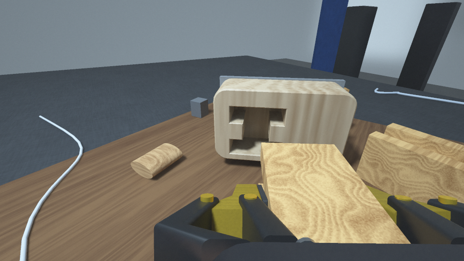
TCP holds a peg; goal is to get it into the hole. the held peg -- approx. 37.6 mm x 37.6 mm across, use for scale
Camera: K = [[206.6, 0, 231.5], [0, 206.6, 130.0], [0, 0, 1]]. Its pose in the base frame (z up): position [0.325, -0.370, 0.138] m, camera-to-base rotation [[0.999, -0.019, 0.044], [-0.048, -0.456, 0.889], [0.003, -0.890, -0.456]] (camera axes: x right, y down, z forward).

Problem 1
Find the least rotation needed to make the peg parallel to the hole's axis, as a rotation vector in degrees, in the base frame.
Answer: [1, 0, -4]
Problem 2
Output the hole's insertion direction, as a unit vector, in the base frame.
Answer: [0.18, 0.98, 0.00]
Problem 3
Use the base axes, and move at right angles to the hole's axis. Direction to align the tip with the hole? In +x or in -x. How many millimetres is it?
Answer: 21 mm -x
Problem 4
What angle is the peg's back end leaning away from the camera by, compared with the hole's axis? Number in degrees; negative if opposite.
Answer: 0
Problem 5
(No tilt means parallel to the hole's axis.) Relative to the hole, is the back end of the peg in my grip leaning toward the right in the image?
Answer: Yes
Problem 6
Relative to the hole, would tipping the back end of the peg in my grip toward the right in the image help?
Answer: No
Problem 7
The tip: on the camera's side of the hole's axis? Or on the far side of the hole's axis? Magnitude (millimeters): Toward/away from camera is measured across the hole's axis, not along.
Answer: 4 mm to the far side
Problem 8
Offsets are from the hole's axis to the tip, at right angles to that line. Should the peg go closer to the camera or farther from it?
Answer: Closer
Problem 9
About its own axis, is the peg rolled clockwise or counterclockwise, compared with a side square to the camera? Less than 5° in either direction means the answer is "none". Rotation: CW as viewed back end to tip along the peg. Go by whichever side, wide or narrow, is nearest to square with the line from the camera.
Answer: clockwise
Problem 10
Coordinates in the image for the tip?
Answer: x=292, y=172
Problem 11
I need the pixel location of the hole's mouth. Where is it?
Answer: x=256, y=132
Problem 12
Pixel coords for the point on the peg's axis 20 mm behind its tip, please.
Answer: x=301, y=198
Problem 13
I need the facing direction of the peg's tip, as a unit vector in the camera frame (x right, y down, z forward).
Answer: [0.05, -0.44, 0.90]
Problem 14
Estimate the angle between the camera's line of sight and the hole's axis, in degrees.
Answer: 28
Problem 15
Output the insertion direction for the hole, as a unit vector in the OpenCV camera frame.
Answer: [0.13, -0.45, 0.88]
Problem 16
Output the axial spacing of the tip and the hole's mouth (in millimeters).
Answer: 44
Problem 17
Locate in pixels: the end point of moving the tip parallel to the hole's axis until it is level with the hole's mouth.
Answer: x=285, y=135
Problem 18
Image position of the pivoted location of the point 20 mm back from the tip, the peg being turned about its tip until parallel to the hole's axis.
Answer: x=298, y=198
